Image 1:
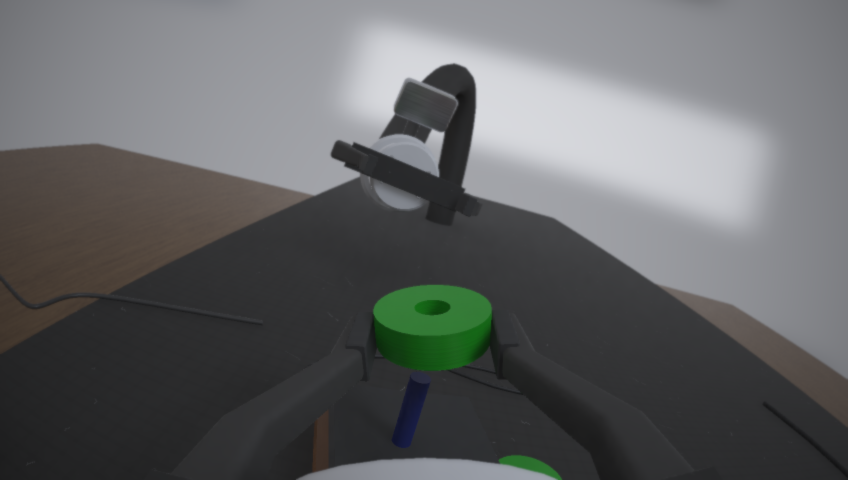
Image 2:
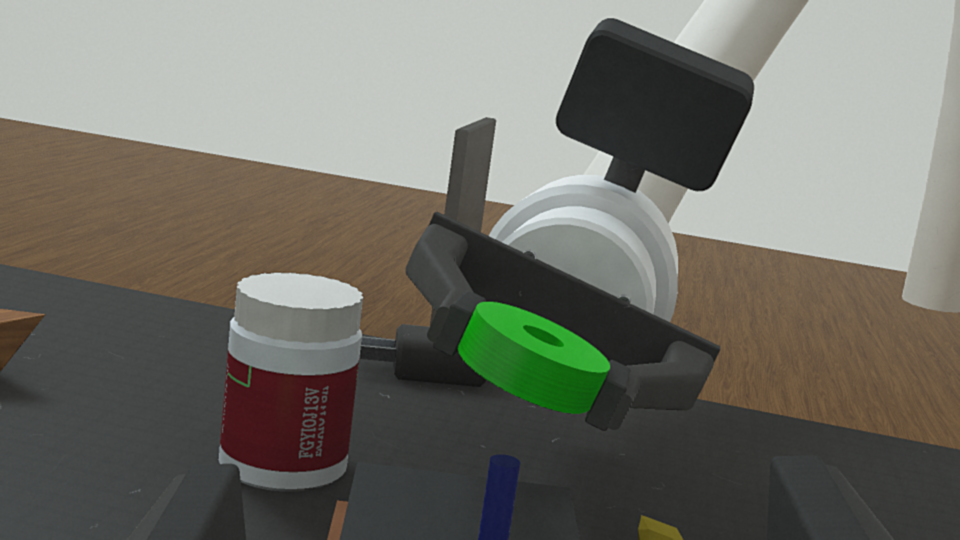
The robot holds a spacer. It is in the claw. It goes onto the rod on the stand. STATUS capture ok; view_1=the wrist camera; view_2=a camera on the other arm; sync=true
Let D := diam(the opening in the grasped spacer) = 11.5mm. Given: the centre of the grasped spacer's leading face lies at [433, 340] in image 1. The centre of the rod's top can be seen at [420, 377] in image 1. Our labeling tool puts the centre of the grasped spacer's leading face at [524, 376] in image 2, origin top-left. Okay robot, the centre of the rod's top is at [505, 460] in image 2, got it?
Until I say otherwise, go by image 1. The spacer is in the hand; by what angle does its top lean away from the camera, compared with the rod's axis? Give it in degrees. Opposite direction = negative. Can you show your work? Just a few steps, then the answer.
If it were straight, the spacer would be seen about 65° from end-on
It's seen about 60° from end-on
Its top leans 65 - 60 = 5° towards the camera, so its lower end points away from the camera
So: -5
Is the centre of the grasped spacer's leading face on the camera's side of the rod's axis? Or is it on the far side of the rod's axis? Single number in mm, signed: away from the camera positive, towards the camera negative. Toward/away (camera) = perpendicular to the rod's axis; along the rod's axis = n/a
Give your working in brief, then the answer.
Image 1: lower end at [433, 340], rod at [420, 377]
Image 2: lower end at [524, 376], rod at [505, 460]
Let g be the gap along the axis, d the offset away from image 1's camera, and s the offset to the right in image 1
s ≈ 0.4 mm
In image 1 it looks 12.9 mm out along the axis: 0.86 g + 0.5 d = 12.9
In image 2 it looks 21.6 mm out along the axis: 0.92 g - 0.38 d + 0.09 s = 21.6
Solving: g = 19.9 mm, d = -8.5 mm
So: -8.5
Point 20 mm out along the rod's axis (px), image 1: [434, 329]
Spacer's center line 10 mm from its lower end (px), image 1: [432, 312]
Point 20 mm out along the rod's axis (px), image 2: [516, 386]
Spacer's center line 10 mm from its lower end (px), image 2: [540, 342]
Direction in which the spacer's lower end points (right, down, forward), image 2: [-0.41, 0.89, 0.21]
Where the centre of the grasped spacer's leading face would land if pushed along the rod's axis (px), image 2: [513, 449]
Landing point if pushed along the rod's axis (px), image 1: [418, 389]
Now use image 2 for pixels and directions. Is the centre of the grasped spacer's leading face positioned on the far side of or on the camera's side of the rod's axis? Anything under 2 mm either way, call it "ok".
Far side
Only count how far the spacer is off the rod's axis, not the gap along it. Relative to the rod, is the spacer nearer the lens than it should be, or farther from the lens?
Farther
